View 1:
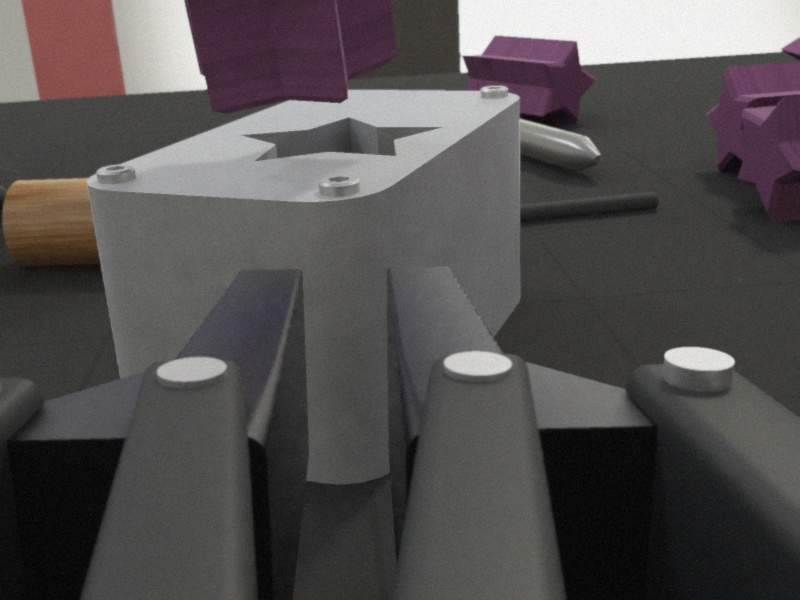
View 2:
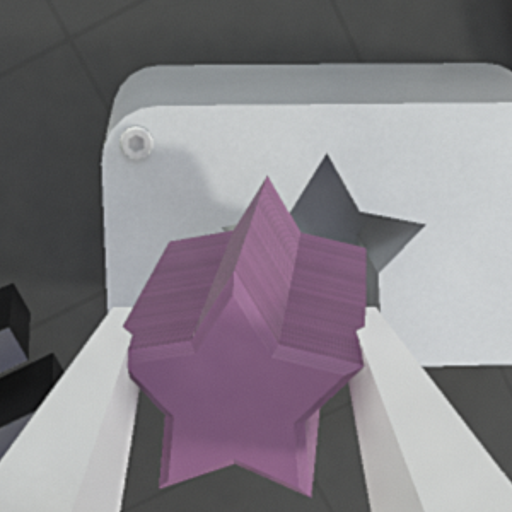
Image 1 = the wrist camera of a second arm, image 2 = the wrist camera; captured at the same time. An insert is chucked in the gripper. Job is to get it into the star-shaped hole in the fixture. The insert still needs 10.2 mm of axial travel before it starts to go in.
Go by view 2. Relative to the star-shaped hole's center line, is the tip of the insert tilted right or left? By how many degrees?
right, 10°
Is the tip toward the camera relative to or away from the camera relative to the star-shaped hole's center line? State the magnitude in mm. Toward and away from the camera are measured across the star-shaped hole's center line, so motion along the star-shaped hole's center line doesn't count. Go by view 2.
toward, 4.5 mm
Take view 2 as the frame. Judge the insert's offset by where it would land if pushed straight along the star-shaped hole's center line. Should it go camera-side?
No.
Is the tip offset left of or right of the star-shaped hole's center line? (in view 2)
left
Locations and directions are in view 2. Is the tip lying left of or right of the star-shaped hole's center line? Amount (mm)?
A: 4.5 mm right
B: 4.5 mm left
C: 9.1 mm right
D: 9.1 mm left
D
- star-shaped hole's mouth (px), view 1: [336, 138]
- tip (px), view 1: [294, 83]
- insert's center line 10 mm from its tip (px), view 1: [282, 13]
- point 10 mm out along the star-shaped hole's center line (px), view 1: [332, 73]
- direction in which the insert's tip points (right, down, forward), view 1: [0.11, 0.86, 0.50]
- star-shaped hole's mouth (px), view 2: [323, 257]
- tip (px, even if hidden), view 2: [267, 272]
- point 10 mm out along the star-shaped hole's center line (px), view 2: [332, 278]
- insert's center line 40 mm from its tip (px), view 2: [237, 384]
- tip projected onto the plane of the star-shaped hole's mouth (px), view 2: [261, 251]
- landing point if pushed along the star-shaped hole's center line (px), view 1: [300, 152]
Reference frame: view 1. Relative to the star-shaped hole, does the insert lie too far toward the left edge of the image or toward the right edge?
It lies too far toward the left edge.
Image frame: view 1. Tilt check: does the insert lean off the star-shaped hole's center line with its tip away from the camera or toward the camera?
away
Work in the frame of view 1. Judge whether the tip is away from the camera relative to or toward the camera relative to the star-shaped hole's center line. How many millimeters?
toward, 8.4 mm
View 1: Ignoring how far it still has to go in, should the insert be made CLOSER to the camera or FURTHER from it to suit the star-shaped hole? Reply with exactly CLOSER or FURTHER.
FURTHER
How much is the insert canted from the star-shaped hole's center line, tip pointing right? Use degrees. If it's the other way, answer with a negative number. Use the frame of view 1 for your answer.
+4
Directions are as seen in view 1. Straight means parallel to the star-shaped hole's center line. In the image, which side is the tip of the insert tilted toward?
Right
